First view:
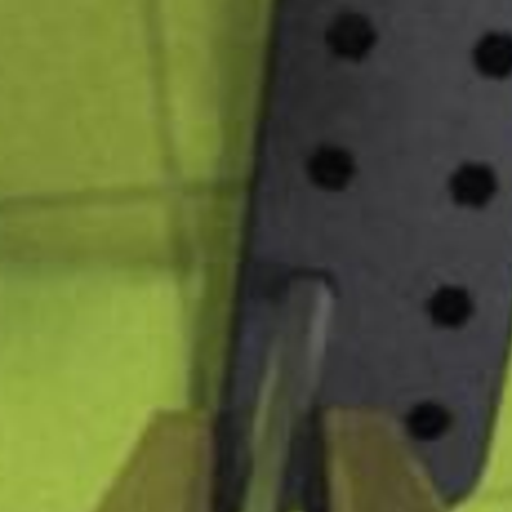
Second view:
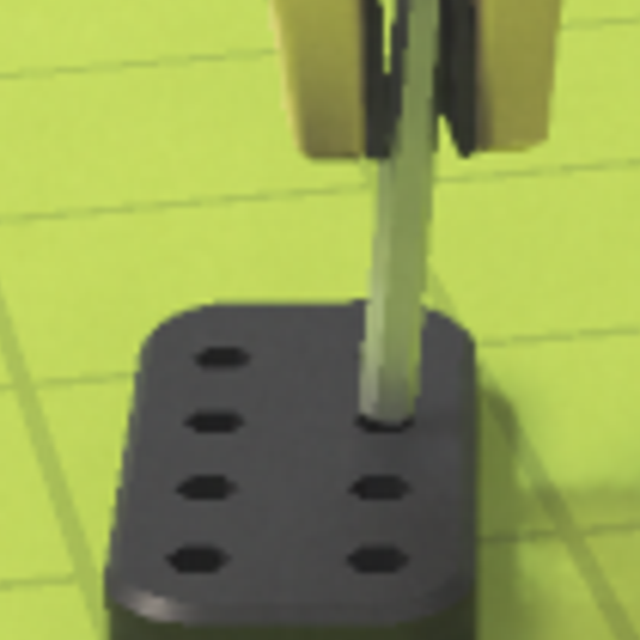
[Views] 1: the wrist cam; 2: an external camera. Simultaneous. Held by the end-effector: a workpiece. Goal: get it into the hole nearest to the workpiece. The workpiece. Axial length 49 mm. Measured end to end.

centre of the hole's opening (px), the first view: (311, 292)
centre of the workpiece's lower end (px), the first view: (310, 294)
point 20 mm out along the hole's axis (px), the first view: (317, 381)
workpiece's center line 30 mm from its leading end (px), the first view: (273, 462)
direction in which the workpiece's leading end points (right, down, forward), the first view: [0.13, -0.43, 0.89]
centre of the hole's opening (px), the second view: (384, 421)
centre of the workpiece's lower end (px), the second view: (385, 415)
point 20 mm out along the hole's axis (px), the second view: (374, 213)
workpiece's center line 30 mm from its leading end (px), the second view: (413, 93)
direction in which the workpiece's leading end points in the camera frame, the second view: [-0.07, 0.99, 0.12]
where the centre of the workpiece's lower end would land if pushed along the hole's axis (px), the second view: (386, 420)
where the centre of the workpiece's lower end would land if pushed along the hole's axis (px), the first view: (310, 292)

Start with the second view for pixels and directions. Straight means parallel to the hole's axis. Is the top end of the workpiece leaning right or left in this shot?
Right.

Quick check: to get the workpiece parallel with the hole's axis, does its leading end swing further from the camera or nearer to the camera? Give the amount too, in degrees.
further, 6 deg

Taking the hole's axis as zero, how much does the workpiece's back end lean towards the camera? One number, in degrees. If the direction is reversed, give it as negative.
-6

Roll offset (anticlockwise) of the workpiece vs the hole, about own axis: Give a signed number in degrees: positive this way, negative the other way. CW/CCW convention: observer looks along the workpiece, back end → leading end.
7

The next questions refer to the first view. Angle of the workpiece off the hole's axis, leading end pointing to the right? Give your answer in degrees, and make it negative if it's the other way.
8

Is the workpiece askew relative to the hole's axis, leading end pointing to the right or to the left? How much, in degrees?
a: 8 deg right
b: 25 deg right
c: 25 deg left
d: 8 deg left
a
